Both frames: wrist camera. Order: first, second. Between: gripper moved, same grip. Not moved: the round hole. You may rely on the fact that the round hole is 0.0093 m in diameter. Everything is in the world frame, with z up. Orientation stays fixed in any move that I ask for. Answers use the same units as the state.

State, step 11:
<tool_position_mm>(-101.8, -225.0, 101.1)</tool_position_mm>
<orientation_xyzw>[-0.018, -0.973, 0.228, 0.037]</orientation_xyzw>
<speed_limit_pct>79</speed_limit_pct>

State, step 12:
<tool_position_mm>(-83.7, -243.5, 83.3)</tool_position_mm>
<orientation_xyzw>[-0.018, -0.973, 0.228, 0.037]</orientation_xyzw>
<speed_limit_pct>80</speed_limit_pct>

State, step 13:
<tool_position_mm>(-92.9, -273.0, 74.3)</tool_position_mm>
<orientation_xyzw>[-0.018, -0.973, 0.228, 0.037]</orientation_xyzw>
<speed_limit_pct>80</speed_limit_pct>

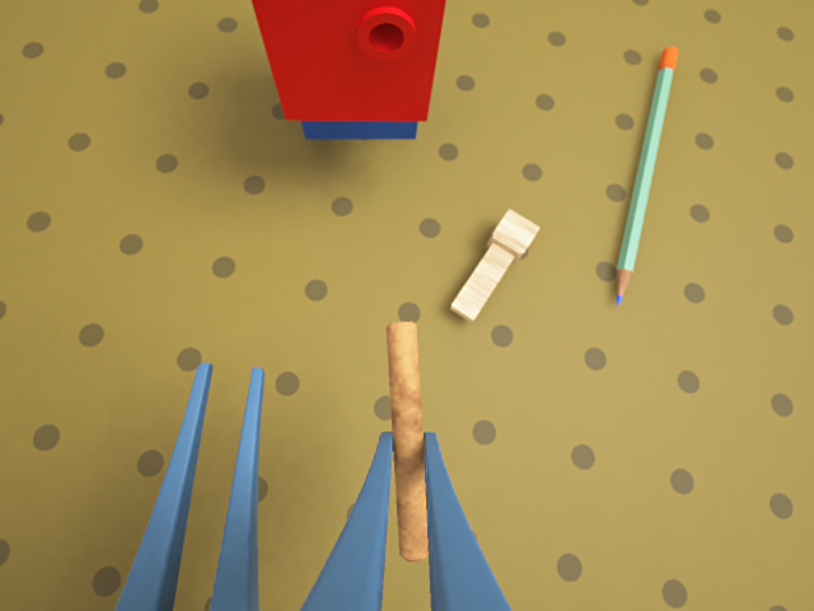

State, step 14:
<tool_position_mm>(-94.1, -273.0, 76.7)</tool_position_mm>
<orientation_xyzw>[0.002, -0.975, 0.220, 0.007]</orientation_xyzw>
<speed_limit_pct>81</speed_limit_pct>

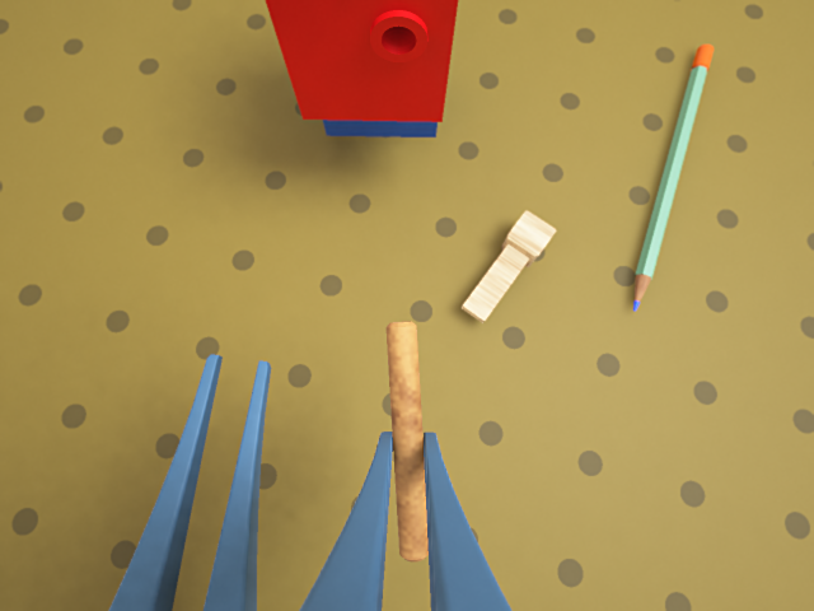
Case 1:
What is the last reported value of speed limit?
81%
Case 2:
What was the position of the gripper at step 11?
(-101.8, -225.0, 101.1)
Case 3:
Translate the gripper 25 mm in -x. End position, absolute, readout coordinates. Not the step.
(-119.1, -273.0, 76.7)
